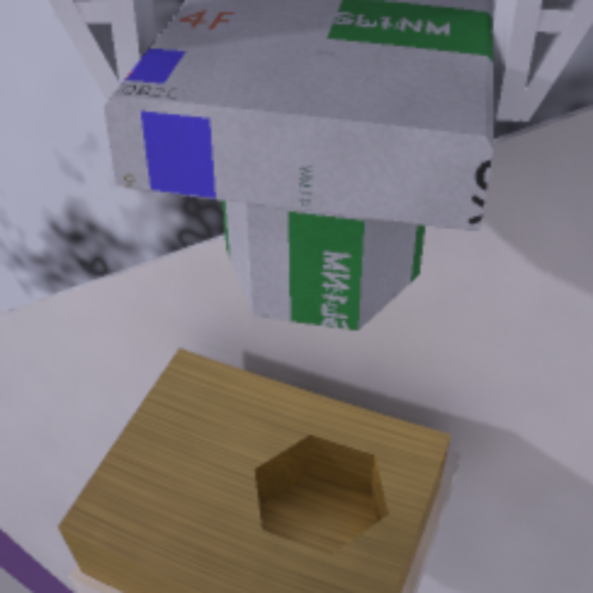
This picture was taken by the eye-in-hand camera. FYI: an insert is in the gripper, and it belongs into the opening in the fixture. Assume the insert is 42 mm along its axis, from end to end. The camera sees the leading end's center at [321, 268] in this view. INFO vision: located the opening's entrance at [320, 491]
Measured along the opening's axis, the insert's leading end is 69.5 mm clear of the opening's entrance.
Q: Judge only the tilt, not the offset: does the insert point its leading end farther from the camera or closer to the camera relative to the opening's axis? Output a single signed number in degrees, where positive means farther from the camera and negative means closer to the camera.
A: -1
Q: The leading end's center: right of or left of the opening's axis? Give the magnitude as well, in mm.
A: 0.0 mm
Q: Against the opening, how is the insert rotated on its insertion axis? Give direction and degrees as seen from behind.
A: Anticlockwise 12°
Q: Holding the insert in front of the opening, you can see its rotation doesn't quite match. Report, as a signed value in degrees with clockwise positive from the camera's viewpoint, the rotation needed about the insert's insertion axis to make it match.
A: +12 degrees
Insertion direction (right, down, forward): [-0.06, 0.80, 0.59]
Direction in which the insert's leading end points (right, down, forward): [-0.06, 0.81, 0.58]
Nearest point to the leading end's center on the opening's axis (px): [321, 267]
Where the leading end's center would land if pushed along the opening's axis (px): [320, 492]
